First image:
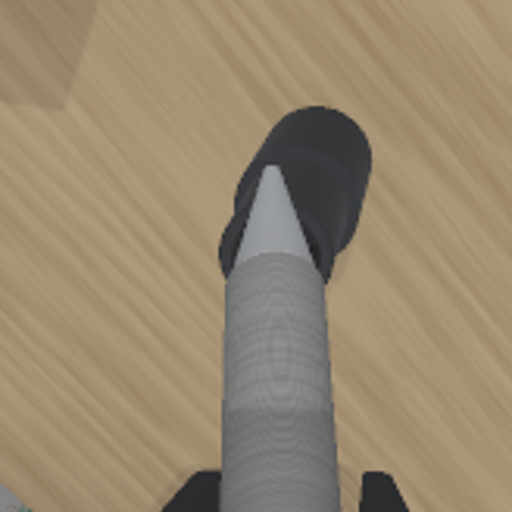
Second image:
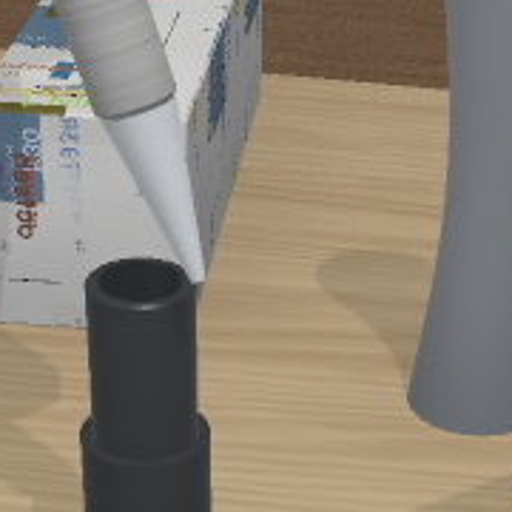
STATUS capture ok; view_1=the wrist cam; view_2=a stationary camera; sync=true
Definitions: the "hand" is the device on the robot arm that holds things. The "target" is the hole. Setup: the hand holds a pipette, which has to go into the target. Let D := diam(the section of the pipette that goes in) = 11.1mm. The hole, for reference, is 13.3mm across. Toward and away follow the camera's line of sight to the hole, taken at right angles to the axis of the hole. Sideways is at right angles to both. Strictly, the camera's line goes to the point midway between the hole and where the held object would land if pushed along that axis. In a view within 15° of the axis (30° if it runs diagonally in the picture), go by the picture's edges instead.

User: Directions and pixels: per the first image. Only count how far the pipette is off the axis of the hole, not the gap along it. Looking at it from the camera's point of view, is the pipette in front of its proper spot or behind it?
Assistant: front
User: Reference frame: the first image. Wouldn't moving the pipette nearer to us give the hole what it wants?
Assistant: No
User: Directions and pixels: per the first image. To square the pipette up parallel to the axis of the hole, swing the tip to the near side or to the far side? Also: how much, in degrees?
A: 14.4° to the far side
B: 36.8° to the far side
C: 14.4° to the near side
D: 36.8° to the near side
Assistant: A
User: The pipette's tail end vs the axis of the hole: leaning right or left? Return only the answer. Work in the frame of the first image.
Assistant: right
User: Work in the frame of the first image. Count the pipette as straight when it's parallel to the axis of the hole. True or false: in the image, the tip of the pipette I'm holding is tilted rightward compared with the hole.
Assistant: False
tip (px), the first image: (271, 171)
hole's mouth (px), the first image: (276, 257)
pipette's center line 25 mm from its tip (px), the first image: (274, 280)
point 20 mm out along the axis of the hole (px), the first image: (256, 302)
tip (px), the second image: (198, 279)
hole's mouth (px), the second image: (140, 281)
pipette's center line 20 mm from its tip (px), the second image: (152, 149)
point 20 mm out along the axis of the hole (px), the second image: (136, 158)
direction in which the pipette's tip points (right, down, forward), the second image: [0.28, 0.86, 0.42]
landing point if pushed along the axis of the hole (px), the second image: (198, 316)
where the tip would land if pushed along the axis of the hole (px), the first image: (277, 161)
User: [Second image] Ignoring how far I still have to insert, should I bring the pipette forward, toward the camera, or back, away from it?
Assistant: I should bring it back.
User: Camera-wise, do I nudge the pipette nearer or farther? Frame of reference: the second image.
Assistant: farther
